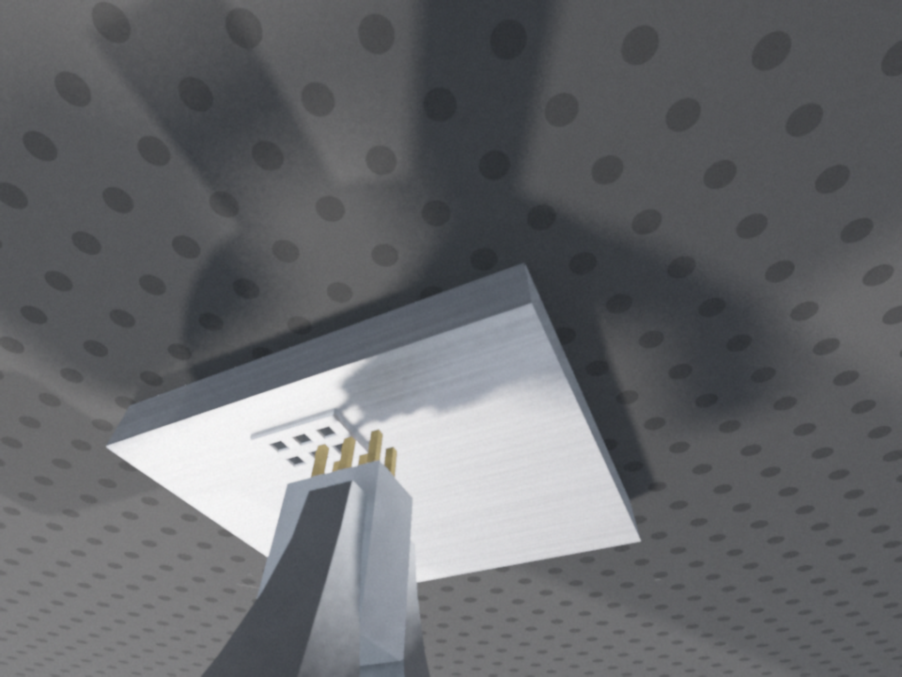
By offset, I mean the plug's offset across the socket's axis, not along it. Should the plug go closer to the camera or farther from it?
Farther
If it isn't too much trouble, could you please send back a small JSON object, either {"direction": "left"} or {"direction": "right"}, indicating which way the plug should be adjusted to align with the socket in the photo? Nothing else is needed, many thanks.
{"direction": "left"}
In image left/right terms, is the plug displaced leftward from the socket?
No
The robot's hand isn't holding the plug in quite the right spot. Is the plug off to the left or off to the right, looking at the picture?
It's off to the right.
